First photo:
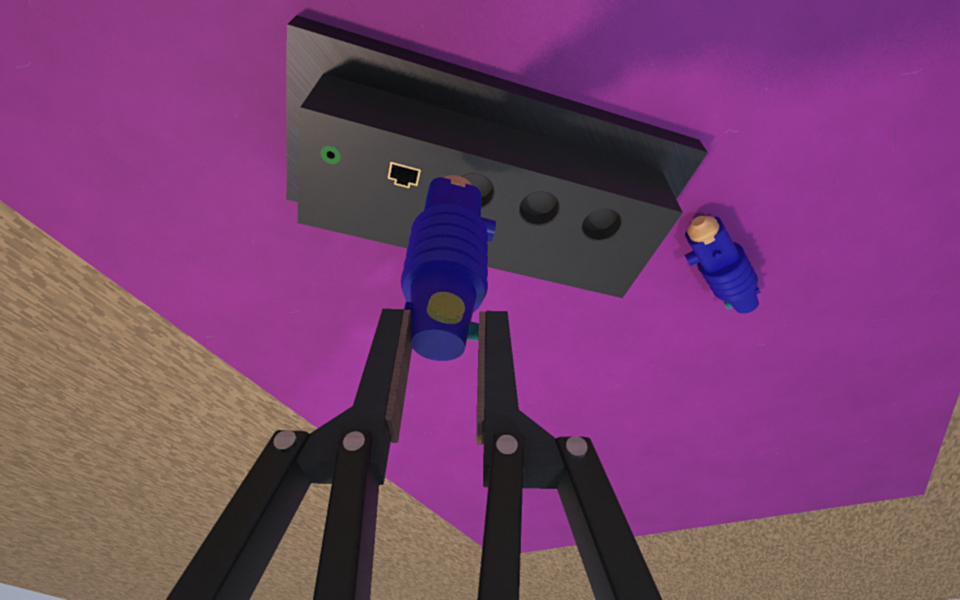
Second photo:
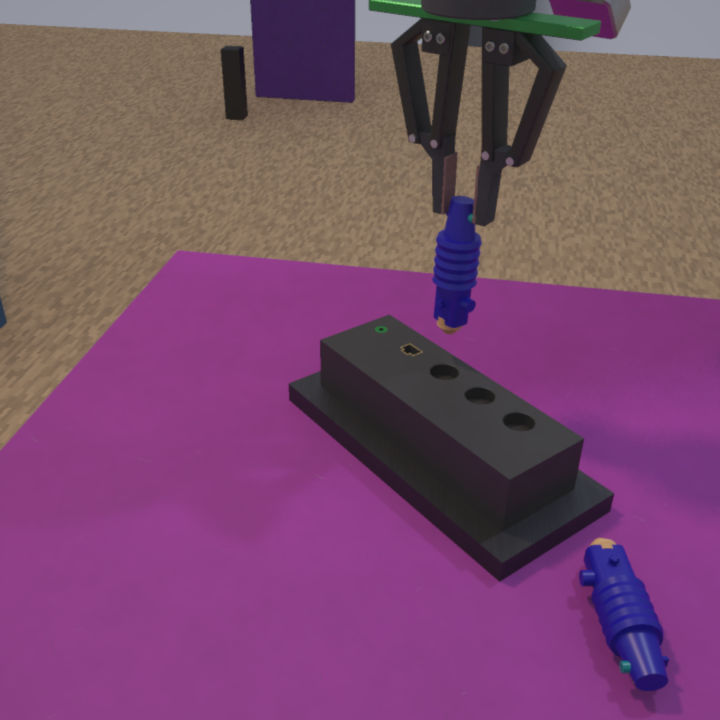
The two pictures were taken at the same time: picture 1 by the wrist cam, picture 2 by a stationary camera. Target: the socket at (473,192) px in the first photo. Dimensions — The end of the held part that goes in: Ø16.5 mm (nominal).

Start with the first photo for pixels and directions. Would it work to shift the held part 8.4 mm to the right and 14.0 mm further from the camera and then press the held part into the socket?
Not yet. Tilt the held part's back end 2° further from the camera, pivoting on its tip. Then make that move, and guide it straight in.
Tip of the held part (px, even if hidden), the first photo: [454, 187]
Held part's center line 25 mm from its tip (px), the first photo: [451, 220]
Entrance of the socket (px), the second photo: [444, 371]
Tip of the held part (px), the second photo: [449, 331]
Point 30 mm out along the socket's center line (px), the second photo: [447, 330]
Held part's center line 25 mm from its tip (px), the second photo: [452, 296]
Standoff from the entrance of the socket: 19.9 mm
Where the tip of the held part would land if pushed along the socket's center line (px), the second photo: [447, 358]
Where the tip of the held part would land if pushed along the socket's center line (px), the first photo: [457, 163]

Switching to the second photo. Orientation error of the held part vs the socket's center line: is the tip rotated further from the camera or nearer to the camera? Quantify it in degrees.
2° nearer

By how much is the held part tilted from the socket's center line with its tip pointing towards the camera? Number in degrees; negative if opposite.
2
